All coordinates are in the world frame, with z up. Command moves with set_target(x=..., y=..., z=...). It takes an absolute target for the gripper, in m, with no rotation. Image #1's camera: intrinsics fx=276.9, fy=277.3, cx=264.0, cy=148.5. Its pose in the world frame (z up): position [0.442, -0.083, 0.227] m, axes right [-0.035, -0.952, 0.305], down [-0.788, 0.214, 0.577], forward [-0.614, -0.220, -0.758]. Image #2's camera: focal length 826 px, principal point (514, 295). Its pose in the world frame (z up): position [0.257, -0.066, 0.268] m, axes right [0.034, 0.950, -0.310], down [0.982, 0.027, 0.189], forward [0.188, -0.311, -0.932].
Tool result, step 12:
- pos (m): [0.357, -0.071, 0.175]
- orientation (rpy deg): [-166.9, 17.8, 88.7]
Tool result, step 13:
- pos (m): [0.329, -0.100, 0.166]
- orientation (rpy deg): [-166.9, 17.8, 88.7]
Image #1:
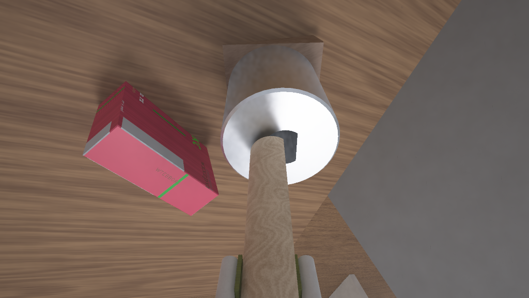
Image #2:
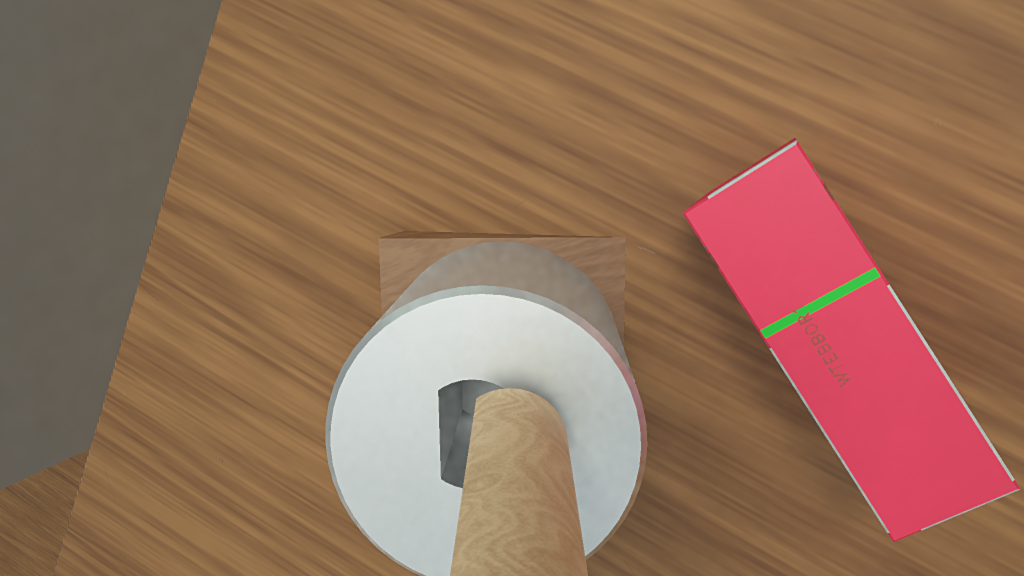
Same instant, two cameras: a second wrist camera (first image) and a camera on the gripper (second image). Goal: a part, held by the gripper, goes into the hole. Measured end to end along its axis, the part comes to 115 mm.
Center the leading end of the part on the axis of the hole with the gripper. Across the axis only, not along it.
set_target(x=0.329, y=-0.109, z=0.168)
